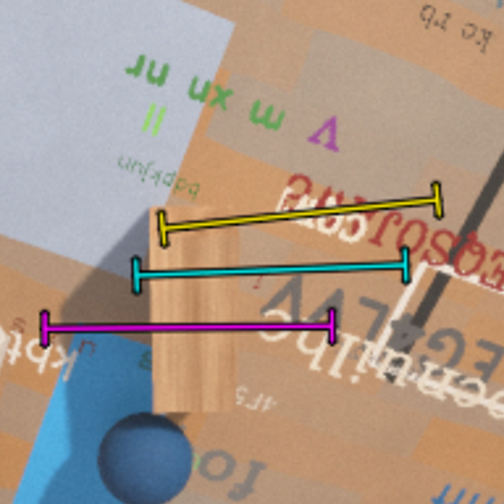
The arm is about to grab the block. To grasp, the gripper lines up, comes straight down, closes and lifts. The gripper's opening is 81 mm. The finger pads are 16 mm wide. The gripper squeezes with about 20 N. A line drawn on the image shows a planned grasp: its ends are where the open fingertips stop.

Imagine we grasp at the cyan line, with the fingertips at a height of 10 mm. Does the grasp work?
Yes.
